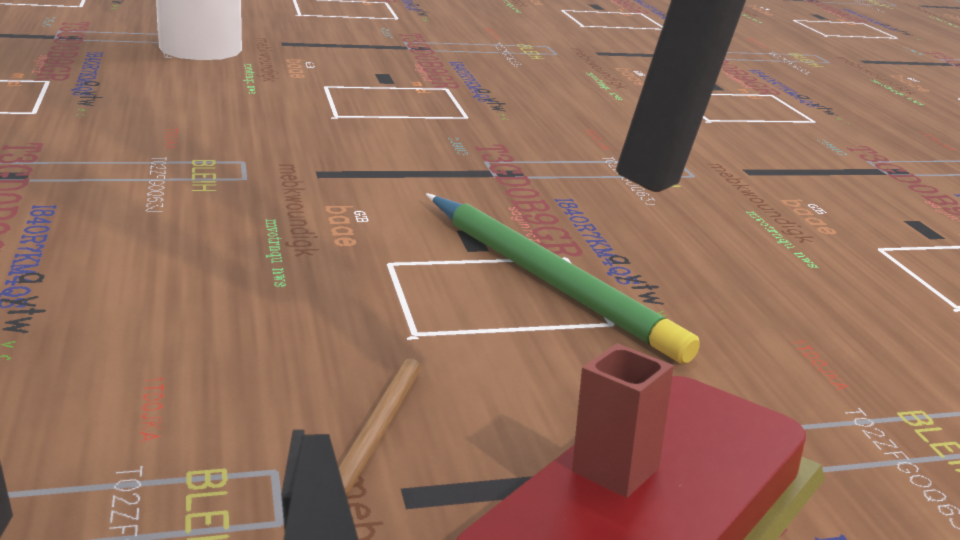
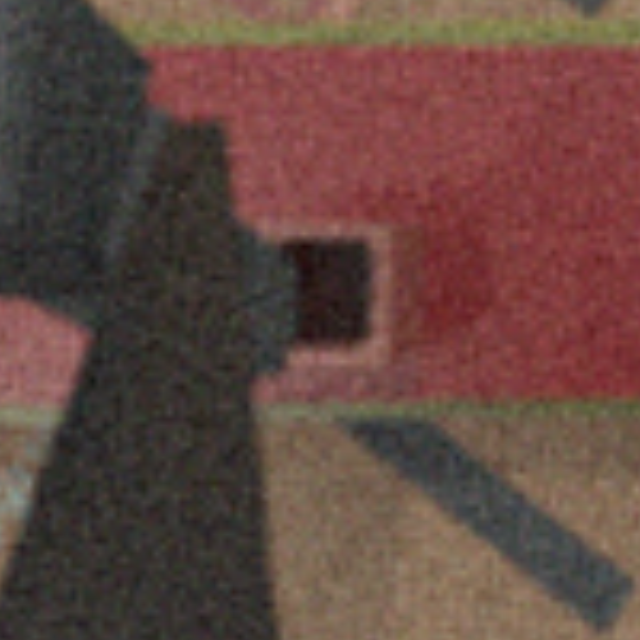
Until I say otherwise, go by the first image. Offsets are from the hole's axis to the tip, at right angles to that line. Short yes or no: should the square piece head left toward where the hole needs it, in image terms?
No
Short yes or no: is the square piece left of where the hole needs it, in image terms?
Yes
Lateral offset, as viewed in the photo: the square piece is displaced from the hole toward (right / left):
Left
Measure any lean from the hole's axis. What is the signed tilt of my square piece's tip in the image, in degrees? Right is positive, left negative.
-11.6°
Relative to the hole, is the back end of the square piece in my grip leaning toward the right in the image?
Yes
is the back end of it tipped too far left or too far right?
right
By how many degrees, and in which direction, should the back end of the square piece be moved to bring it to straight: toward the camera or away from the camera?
2.7°, away from the camera
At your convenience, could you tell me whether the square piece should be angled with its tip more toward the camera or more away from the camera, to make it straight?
Toward
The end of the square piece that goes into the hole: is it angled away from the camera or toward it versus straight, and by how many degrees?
Away from the camera, 2.7°
